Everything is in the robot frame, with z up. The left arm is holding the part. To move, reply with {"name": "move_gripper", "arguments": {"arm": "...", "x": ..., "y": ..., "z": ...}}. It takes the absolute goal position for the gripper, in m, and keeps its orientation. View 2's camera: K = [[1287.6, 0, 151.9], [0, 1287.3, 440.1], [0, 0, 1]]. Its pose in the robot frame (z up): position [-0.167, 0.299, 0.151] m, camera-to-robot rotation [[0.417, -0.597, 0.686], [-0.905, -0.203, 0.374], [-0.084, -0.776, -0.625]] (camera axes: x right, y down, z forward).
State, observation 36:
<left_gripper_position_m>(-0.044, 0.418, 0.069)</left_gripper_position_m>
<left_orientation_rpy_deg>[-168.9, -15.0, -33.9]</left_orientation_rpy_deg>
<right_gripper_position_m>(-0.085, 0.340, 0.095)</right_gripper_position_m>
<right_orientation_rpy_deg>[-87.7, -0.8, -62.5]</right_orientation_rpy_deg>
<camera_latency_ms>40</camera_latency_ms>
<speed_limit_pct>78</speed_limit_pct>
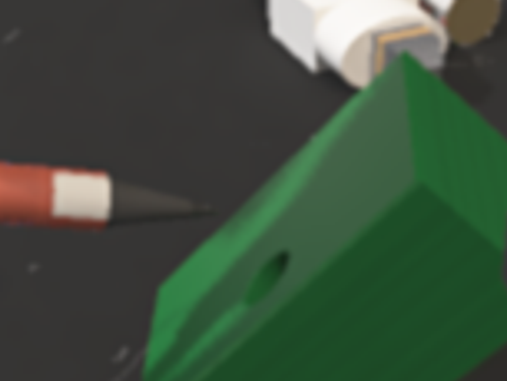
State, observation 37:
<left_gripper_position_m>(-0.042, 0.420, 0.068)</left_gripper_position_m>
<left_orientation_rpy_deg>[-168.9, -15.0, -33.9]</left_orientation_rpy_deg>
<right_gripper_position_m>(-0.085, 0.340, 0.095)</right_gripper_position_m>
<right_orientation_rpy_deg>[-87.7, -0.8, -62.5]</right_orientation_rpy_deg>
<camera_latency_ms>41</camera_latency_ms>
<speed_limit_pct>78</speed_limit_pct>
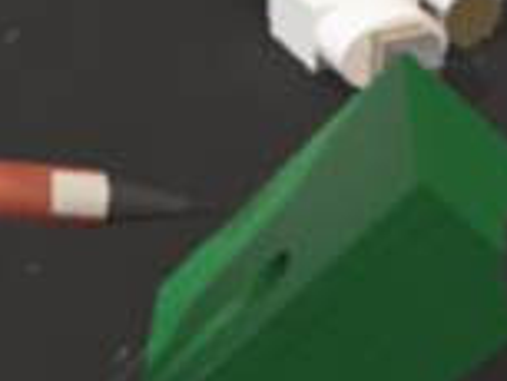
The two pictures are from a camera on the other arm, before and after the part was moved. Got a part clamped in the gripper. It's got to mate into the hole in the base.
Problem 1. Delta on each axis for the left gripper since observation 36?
(0.002, 0.002, -0.001)

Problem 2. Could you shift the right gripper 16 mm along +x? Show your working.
Now at (-0.085, 0.340, 0.095)
Move by (0.016, 0.000, 0.000)
x: -0.085 + 0.016 = -0.069
y: 0.340 + 0.000 = 0.340
z: 0.095 + 0.000 = 0.095
=> {"name": "move_gripper", "arguments": {"arm": "right", "x": -0.069, "y": 0.340, "z": 0.095}}
